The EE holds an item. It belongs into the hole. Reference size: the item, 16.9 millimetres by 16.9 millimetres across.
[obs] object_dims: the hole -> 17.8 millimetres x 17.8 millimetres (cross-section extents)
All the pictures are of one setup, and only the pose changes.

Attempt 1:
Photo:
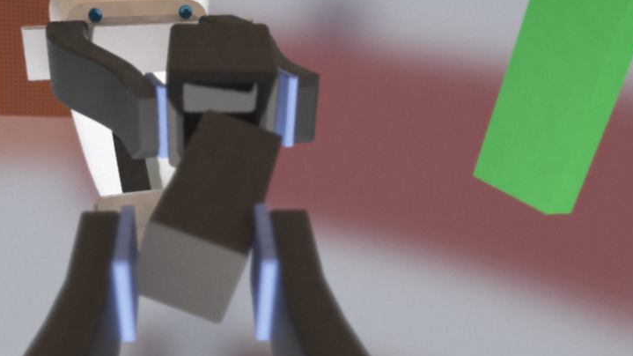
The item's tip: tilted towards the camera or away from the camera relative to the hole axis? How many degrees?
Away, 2.0°
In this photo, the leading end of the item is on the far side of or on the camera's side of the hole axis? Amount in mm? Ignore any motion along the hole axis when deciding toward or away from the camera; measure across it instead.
Far side, 1.2 mm
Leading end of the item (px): (233, 155)
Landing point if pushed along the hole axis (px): (231, 126)
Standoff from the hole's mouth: 12.4 mm

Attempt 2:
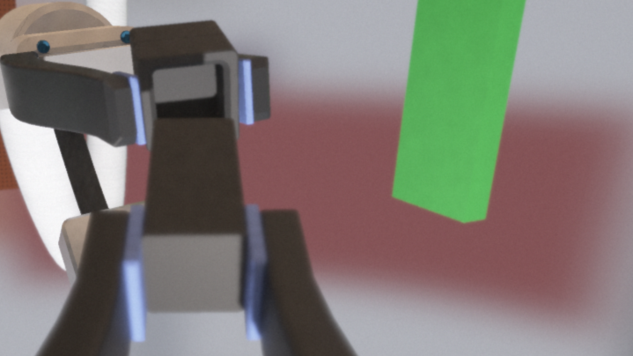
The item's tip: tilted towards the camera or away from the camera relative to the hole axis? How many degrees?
Towards, 1.1°
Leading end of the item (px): (194, 154)
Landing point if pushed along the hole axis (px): (176, 105)
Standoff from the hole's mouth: 28.2 mm

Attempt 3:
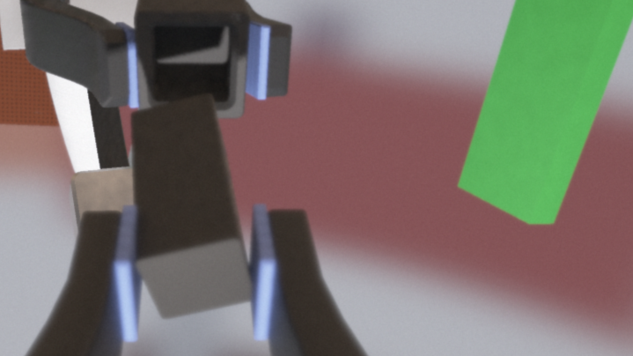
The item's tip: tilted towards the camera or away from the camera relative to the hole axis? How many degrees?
Towards, 9.0°
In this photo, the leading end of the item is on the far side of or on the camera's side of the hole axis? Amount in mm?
Far side, 7.1 mm
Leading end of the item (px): (180, 135)
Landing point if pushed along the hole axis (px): (181, 97)
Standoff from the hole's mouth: 18.1 mm
